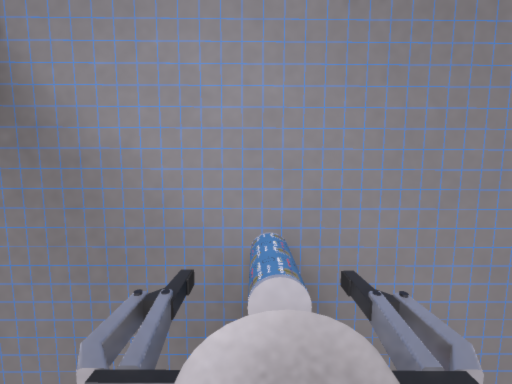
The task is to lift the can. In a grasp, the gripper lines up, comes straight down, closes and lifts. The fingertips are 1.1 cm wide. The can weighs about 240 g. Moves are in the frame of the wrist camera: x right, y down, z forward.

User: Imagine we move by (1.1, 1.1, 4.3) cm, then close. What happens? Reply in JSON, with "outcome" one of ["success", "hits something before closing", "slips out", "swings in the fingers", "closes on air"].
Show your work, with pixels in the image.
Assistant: Open fingertips: (219, 271) and (334, 272)
Their height above the table: 11.7 cm
Way in: clear.
The fingers overlap it by 1.7 cm from their tips.
They meet a corner or a slope.
That's too steep for friction to hold.
Answer: {"outcome": "slips out"}

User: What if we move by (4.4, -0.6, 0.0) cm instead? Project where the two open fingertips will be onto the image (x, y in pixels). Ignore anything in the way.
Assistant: (256, 268) and (402, 269)

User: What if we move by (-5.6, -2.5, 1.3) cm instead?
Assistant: (125, 238) and (261, 239)

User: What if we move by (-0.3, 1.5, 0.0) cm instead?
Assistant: (190, 298) and (336, 298)

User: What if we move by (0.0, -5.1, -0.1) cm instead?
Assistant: (194, 204) and (341, 205)
